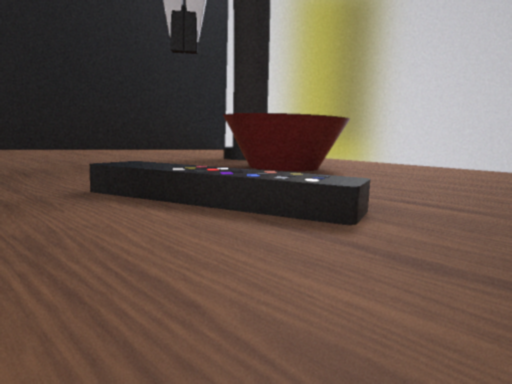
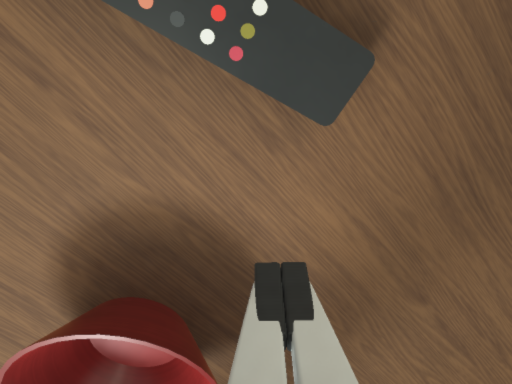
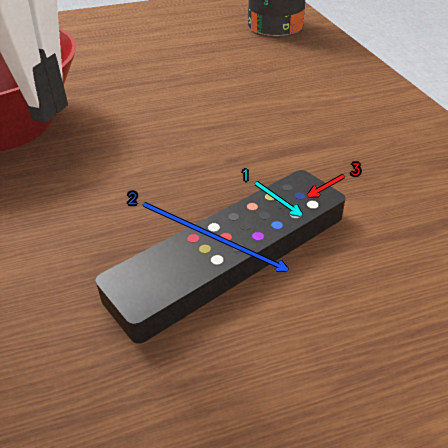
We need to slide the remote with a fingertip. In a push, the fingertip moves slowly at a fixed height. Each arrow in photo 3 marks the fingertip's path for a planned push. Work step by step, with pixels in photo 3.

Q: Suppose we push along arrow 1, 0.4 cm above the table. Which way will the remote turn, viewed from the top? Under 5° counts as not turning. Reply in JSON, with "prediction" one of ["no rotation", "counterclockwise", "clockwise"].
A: Center of mass: (230, 245)
Path: (256, 183) to (300, 213)
Looking along the push, its line passes 5.9 cm left of the center of mass.
Pushing on the left turns it clockwise.
Answer: {"prediction": "clockwise"}
